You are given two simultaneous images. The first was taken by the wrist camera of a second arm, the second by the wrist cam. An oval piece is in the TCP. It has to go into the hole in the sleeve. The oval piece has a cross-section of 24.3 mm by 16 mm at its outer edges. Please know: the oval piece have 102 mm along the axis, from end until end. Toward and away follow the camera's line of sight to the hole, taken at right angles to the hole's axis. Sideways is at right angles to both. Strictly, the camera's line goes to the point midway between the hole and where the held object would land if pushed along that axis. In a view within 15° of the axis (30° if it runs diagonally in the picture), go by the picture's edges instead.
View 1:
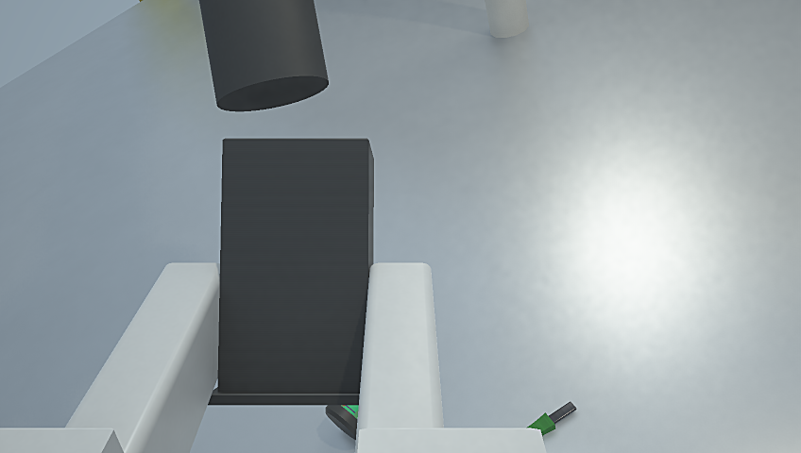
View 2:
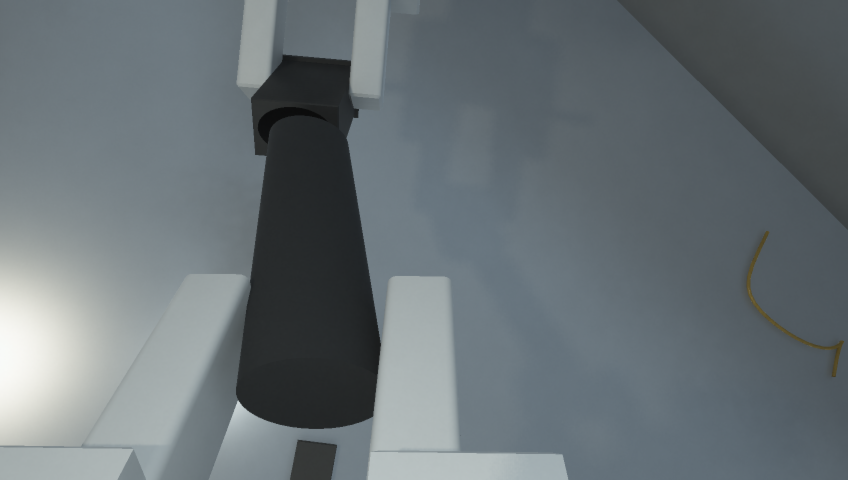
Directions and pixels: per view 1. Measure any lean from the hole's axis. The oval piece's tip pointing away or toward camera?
toward
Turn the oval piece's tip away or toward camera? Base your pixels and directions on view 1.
away
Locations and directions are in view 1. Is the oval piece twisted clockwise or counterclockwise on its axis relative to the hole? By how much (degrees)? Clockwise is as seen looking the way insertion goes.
clockwise, 14 degrees
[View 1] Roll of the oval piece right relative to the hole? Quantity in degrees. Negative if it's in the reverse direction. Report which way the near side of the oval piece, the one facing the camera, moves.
-14
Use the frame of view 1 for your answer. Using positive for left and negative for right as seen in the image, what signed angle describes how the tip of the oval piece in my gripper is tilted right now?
-10°
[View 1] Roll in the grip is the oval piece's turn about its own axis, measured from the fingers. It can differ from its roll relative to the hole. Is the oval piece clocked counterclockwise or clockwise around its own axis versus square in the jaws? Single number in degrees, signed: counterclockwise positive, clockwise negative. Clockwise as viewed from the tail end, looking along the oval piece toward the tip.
-18
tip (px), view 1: [272, 94]
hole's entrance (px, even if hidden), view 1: [304, 148]
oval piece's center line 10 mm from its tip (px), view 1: [264, 48]
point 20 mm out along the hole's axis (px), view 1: [305, 54]
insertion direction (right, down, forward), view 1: [0.00, 1.00, -0.06]
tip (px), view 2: [309, 141]
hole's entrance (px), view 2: [295, 131]
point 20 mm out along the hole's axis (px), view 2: [282, 155]
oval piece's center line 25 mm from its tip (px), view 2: [310, 177]
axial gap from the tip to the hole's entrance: 10.8 mm
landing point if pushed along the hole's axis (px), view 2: [315, 128]
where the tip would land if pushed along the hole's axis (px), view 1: [272, 146]
